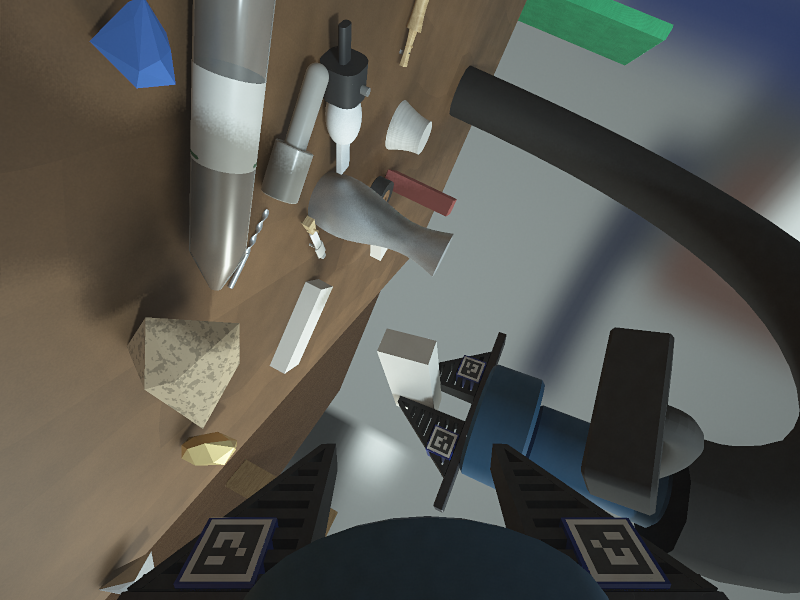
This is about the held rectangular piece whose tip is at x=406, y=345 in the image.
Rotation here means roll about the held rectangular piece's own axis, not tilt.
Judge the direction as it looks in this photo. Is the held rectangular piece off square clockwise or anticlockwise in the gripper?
anticlockwise

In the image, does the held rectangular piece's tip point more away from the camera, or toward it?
toward
